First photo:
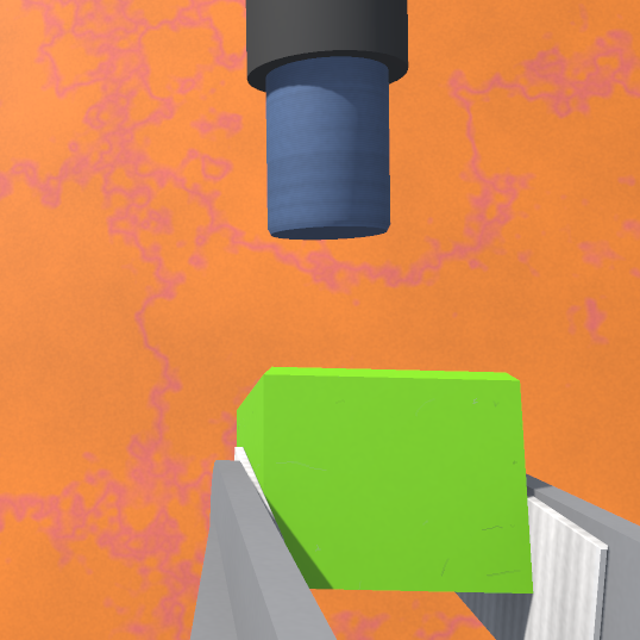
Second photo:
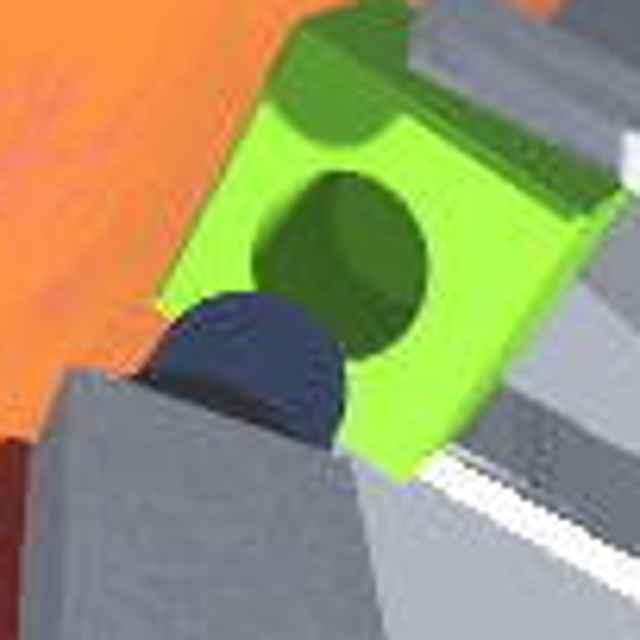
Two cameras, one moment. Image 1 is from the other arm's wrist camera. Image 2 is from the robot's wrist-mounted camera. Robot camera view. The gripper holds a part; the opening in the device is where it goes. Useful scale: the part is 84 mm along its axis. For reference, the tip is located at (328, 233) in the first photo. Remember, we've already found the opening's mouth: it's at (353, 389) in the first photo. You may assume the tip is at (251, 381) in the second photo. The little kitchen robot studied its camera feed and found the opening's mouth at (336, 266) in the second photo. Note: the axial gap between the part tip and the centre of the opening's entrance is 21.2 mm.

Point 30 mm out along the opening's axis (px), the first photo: (348, 182)
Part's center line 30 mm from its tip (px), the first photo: (325, 15)
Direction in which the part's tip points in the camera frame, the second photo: [0.33, -0.55, 0.76]
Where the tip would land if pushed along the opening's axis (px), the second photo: (342, 317)
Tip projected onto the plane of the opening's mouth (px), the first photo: (331, 385)
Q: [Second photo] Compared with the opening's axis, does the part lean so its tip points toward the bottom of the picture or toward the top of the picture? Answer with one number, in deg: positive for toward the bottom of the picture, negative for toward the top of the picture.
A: -7
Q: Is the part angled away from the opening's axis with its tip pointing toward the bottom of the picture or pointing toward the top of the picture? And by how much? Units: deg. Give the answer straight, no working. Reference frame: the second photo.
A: Up, 7°
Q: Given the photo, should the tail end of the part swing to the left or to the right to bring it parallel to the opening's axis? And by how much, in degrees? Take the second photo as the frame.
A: Left, 10°
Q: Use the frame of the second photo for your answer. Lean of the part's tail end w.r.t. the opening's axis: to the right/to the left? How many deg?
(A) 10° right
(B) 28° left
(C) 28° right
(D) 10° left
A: A
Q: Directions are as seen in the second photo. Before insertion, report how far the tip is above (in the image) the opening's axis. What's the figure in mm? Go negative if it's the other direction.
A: -5
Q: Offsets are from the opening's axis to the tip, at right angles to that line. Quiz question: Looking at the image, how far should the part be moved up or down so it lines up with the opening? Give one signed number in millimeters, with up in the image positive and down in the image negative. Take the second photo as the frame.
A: +5 mm
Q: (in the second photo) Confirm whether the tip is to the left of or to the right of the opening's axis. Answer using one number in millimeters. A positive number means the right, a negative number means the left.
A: 1
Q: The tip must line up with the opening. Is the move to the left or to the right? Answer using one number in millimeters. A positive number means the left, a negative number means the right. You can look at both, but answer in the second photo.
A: 1
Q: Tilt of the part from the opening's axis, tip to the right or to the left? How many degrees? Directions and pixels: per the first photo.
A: 0°
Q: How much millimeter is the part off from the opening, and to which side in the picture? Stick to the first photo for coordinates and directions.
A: 3 mm to the left
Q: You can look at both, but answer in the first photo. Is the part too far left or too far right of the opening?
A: left
